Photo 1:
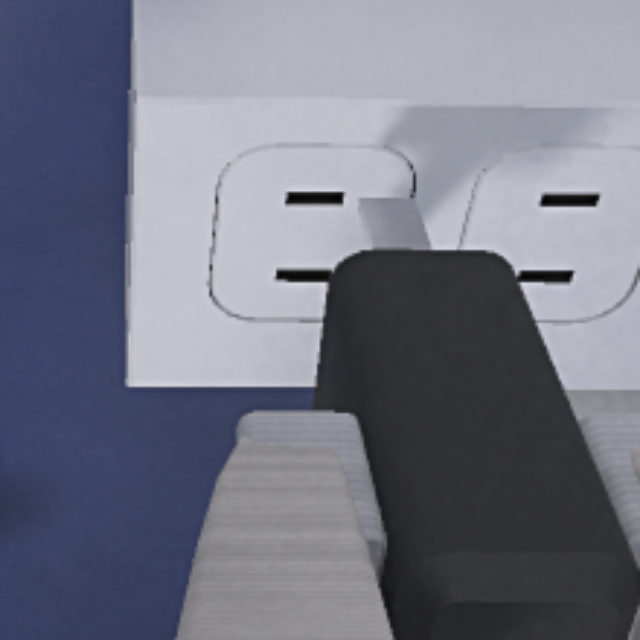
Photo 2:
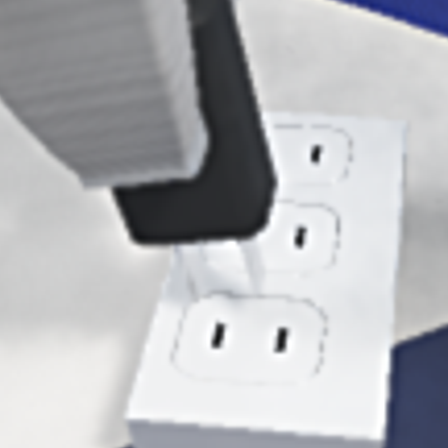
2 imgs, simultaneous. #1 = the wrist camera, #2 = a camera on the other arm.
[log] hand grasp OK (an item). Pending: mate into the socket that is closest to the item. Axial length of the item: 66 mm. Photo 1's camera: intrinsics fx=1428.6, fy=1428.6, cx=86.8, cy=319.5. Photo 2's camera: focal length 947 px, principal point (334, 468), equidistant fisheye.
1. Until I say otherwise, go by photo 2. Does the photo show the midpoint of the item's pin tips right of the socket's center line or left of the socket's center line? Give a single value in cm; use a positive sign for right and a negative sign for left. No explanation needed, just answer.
-0.31
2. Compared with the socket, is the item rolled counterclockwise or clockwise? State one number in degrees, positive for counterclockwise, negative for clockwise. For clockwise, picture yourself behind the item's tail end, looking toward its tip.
0
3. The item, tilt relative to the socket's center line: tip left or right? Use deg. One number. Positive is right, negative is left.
9
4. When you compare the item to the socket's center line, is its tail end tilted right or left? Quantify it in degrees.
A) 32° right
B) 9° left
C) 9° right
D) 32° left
B
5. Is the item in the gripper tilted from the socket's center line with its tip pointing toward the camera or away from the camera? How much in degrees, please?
toward, 2°
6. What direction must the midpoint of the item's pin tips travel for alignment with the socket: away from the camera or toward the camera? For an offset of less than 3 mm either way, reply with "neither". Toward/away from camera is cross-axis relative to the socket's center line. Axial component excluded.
toward
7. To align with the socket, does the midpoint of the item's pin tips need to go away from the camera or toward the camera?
toward
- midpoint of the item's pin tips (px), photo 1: (379, 248)
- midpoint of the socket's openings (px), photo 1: (308, 238)
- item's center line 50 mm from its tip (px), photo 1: (466, 555)
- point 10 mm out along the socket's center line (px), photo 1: (317, 294)
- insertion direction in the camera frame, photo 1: [0.01, -0.71, 0.70]
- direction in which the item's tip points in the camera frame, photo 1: [0.01, -0.58, 0.81]
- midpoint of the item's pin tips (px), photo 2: (229, 286)
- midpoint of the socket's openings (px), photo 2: (250, 337)
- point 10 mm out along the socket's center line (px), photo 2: (247, 302)
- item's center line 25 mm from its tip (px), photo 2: (197, 189)
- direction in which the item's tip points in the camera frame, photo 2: [0.15, 0.56, 0.81]
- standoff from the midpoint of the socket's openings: 0.71 cm
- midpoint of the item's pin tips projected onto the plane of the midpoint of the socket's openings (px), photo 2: (232, 310)
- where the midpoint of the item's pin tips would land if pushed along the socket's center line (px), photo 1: (371, 208)
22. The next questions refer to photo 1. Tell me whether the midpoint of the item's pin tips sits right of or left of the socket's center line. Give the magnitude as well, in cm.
right, 0.80 cm
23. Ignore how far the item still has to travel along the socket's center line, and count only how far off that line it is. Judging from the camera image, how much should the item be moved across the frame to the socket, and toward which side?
8.0 mm toward the left
